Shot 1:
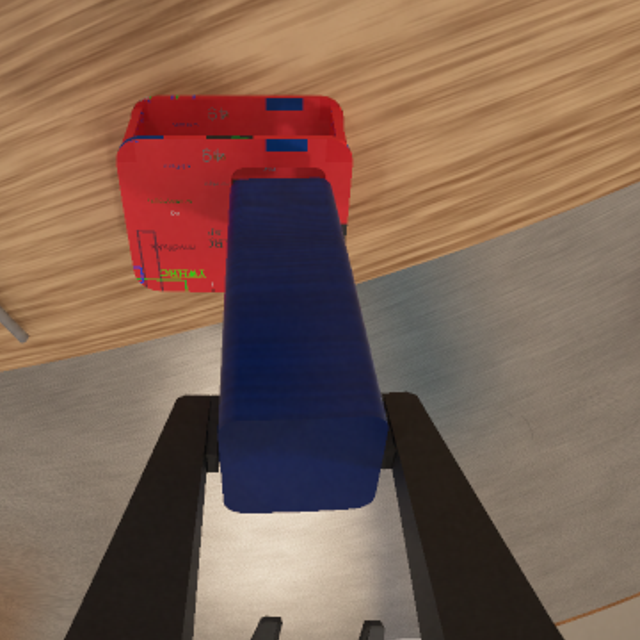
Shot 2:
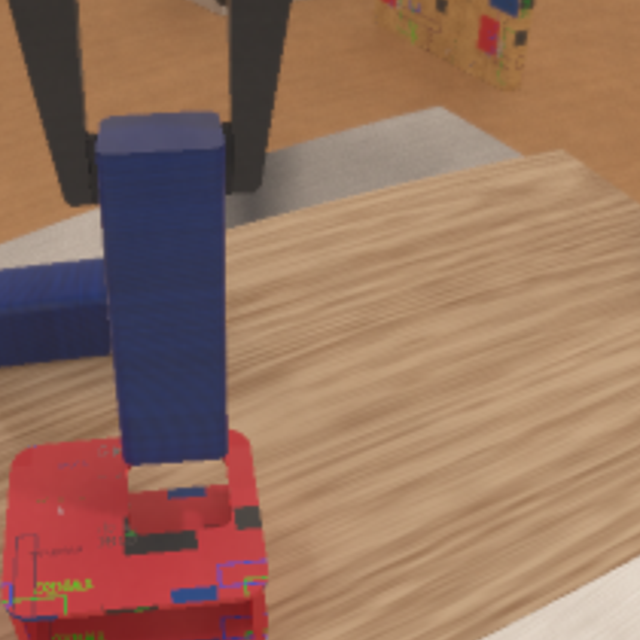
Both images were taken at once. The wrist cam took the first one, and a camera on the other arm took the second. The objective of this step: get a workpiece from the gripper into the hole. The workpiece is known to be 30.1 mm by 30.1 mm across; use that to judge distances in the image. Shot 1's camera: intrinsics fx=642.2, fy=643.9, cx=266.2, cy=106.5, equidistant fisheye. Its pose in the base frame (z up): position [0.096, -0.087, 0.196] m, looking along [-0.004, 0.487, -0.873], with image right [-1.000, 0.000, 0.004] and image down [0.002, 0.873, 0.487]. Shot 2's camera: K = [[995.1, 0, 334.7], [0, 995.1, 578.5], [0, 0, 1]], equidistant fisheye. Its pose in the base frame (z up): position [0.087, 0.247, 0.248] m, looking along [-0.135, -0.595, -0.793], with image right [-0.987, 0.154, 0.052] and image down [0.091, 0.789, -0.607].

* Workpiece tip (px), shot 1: [280, 222]
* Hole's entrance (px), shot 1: [278, 205]
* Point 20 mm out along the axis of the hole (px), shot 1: [279, 245]
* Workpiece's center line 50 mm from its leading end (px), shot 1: [290, 331]
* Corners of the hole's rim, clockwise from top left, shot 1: [230, 167], [327, 167], [322, 240], [233, 240]
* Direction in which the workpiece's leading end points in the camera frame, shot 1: [-0.02, -0.36, 0.93]
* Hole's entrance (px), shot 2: [178, 492]
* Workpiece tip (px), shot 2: [174, 431]
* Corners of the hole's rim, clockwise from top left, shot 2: [126, 460], [225, 451], [233, 526], [128, 535]
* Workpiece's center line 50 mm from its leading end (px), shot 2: [165, 278]
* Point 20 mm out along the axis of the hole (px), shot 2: [173, 444]
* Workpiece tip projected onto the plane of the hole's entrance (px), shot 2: [178, 474]
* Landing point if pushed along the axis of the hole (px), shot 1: [279, 187]

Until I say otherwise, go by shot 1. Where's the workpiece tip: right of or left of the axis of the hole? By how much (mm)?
Right, 0.6 mm

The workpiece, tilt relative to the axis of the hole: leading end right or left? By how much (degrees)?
Left, 1°

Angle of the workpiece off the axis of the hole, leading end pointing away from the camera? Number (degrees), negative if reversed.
8

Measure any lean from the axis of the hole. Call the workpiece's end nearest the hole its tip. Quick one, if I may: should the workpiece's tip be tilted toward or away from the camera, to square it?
Toward

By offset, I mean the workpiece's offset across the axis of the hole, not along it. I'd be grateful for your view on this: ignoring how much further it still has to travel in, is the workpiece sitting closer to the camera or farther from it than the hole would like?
closer

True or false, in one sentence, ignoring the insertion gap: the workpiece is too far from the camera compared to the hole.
False, it is not too far from the camera.
